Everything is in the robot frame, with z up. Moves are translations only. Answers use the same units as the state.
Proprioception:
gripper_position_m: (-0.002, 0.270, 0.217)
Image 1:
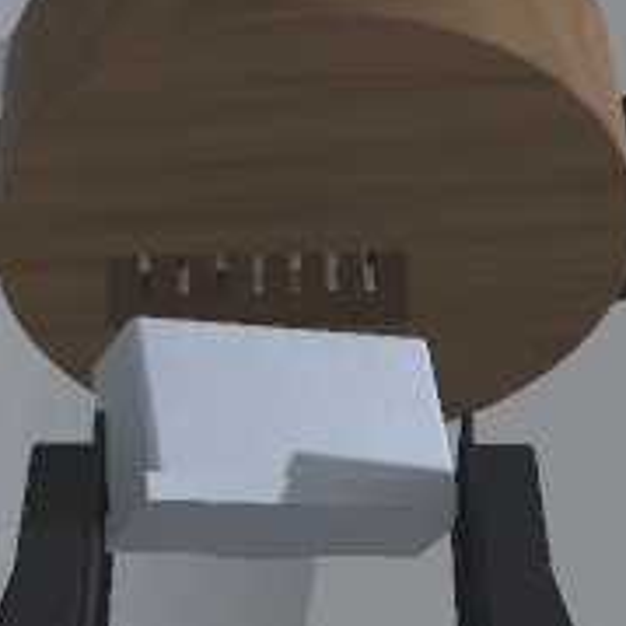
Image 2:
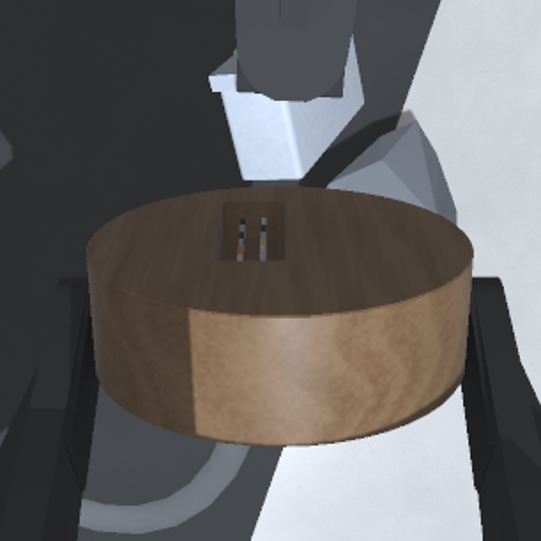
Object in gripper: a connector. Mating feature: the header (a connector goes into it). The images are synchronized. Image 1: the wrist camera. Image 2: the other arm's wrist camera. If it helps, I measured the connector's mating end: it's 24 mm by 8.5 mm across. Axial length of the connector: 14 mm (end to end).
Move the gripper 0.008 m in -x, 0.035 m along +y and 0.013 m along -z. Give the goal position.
(-0.010, 0.305, 0.204)
